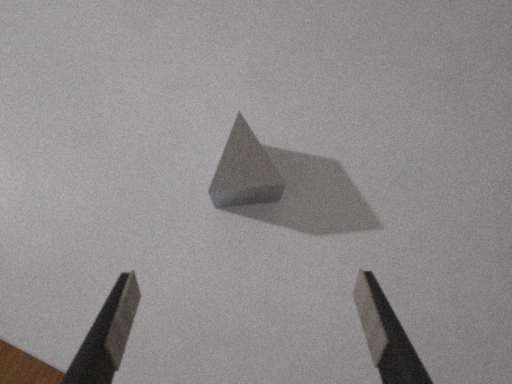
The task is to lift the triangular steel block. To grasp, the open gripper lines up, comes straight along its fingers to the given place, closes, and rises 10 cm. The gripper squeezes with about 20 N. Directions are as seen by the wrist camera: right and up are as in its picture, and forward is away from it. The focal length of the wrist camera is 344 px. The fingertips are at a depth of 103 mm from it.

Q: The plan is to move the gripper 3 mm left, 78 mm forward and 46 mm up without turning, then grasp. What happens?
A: The fingers miss it, and close on air.

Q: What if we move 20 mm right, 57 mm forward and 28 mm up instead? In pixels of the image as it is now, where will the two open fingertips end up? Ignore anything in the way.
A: (222, 189) and (362, 189)
